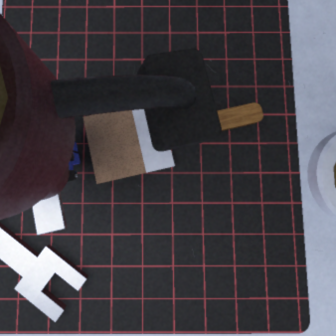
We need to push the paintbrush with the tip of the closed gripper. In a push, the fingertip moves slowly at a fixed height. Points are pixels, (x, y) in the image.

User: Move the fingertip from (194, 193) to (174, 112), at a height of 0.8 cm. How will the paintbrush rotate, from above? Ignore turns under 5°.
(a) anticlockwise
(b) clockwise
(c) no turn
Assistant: a

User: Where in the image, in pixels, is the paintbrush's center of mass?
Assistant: (156, 135)

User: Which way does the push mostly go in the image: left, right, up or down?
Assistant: up
